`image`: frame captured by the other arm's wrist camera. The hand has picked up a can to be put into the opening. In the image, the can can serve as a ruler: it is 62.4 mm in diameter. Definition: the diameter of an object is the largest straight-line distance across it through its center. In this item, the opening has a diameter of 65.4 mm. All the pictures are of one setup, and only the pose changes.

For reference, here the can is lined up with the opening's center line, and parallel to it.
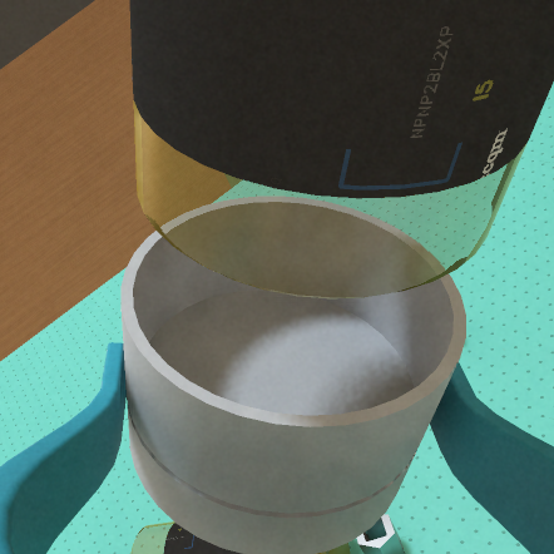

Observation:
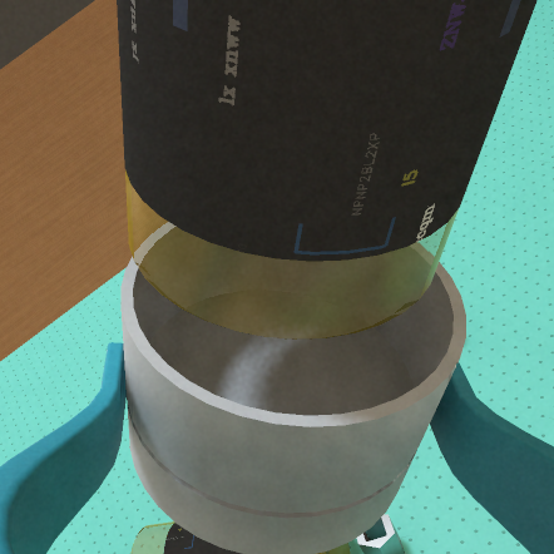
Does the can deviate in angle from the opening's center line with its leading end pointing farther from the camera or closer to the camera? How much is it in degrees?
0.0°

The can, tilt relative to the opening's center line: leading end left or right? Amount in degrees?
0.0°

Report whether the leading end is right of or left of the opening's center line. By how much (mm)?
left, 4.0 mm
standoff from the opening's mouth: 7.5 mm
